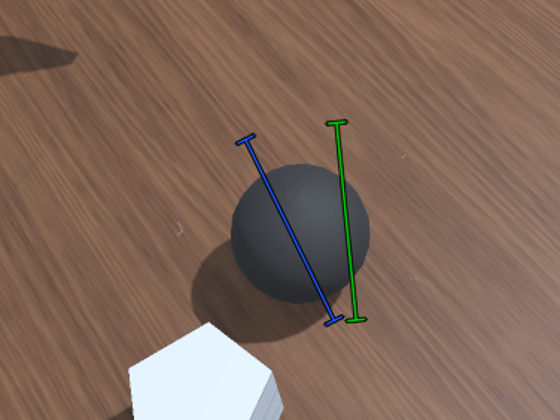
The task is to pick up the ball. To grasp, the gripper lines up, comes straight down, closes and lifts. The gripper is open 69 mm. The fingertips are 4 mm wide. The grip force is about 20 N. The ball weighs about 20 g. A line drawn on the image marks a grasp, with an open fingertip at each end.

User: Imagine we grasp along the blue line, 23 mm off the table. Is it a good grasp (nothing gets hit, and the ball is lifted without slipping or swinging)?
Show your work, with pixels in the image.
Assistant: Open fingertips: [245, 139] and [334, 320]
Way in: clear.
The fingers overlap it by 17 mm from their tips.
Width at the pads: 39 mm
Once gripped, the pads press on it about 10° from head-on.
Weight: about 20 g
Center of mass: [300, 233], 3 mm horizontally from the middle of where it's gripped
The pads can hold that.
Answer: Yes
